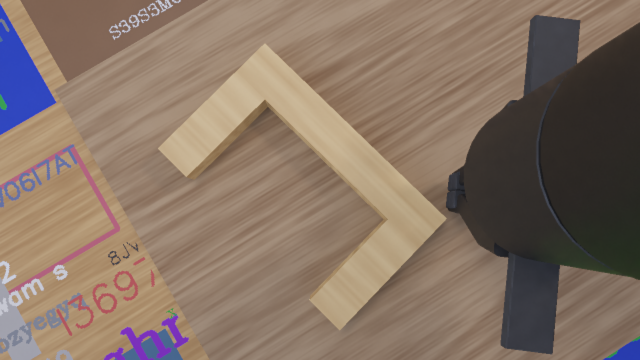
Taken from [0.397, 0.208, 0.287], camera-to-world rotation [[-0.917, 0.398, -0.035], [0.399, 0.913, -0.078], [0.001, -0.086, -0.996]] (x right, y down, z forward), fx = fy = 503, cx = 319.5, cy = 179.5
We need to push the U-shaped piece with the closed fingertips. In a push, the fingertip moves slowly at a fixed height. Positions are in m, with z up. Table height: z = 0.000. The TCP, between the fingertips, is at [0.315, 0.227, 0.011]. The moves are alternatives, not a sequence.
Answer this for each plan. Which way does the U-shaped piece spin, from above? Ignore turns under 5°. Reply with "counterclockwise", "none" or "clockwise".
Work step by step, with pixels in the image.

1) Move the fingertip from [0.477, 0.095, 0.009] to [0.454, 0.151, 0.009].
Center of mass: [315, 170]
Path: [109, 94] to [185, 169]
Looking along the push, its line passes 0.051 m right of the center of mass.
Pushing on the right turns it counterclockwise.
Answer: counterclockwise

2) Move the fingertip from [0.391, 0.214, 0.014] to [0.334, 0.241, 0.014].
Center of mass: [315, 170]
Path: [335, 228] to [452, 232]
Looking along the push, its line passes 0.032 m right of the center of mass.
Pushing on the right turns it counterclockwise.
Answer: counterclockwise
